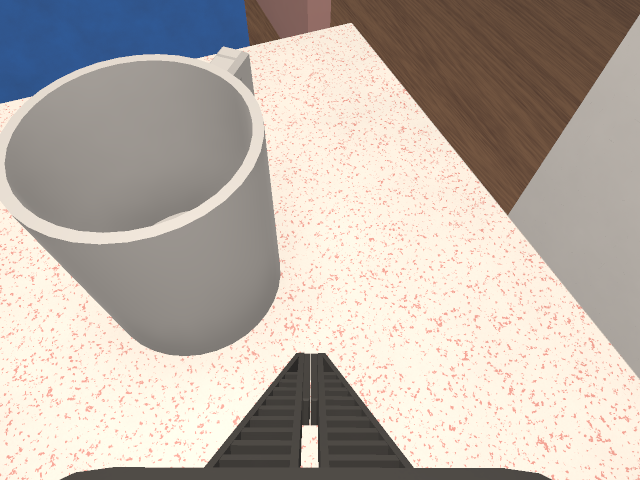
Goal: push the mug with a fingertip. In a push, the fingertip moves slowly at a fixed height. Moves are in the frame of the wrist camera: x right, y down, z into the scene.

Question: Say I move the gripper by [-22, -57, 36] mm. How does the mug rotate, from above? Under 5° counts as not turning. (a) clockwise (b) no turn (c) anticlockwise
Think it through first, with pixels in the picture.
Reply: The push goes from [310, 364] to [264, 218].
In the picture, it goes mostly up.
The center of mass is at [184, 217]. Projected to the push's height, it's at [194, 242].
The push's line passes right of the center of mass.
Pushing up, right of the center of mass, turns it counterclockwise.
Answer: c

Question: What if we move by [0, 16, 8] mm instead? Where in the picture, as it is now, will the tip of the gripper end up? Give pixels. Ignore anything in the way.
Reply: [311, 399]
